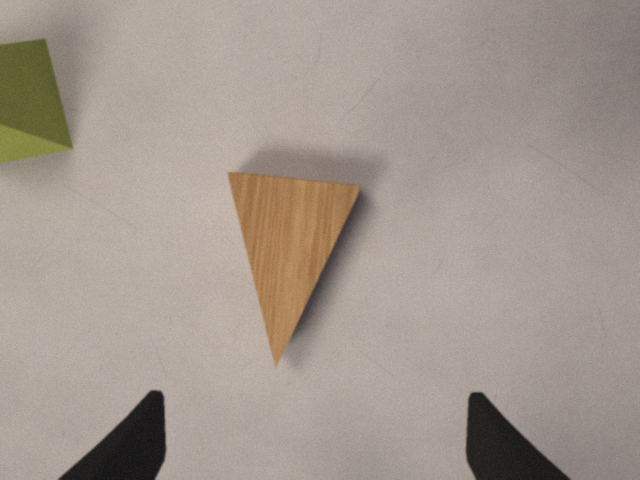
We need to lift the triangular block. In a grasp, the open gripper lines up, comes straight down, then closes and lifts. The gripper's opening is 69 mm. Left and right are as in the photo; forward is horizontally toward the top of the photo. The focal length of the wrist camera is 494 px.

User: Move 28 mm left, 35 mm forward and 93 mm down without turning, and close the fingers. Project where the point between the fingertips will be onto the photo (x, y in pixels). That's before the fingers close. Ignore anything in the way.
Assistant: (248, 226)

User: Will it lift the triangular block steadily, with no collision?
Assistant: No.

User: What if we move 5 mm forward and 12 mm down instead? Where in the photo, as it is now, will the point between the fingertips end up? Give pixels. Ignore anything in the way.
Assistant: (316, 383)
